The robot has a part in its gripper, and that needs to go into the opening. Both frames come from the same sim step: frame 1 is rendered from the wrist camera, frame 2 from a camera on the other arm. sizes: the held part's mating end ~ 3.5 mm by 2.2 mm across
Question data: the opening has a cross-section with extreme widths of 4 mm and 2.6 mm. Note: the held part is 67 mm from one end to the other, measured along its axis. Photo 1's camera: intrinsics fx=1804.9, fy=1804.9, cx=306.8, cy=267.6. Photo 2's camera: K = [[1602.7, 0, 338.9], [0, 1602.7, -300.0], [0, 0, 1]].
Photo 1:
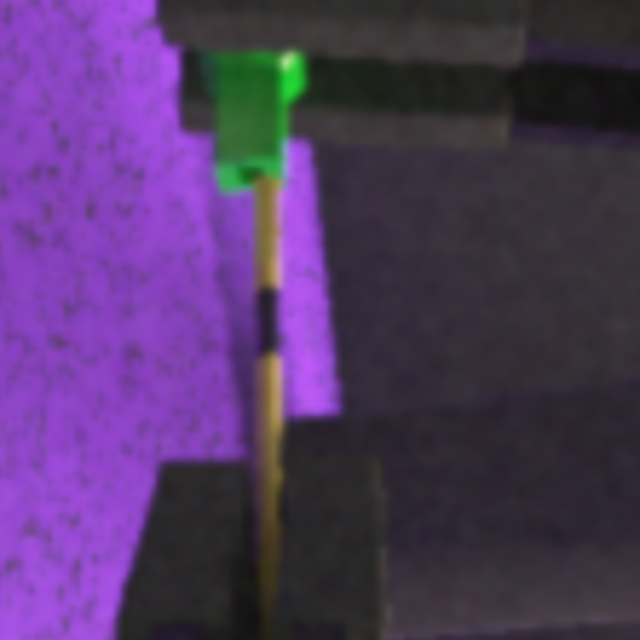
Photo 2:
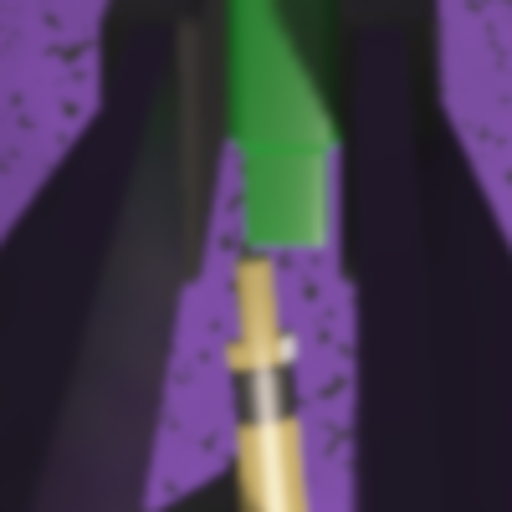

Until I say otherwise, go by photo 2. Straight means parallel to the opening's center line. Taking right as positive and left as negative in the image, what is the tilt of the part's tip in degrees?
-4°
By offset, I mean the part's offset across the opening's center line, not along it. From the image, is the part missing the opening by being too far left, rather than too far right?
Yes
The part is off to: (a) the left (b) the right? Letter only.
a
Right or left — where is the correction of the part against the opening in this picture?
Right
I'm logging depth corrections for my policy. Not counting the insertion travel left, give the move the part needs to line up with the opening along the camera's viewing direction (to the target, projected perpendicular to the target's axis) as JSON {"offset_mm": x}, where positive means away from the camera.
{"offset_mm": 1.4}
